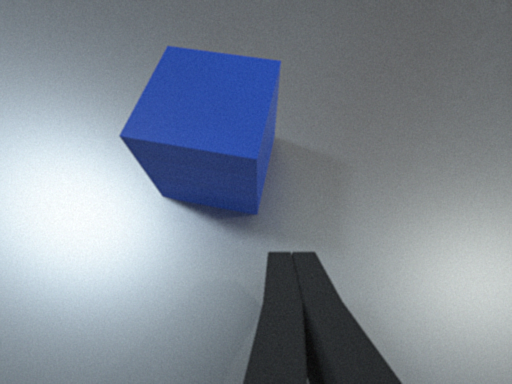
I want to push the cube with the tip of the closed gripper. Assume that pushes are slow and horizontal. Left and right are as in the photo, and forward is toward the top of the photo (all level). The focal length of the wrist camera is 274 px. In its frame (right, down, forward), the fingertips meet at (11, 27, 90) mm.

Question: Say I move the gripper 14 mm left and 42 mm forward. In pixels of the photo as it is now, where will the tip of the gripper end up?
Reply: (248, 166)

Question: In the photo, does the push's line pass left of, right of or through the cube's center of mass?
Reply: Right of it

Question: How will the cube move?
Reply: It slides, and turns counterclockwise by about 15° (seen from above).
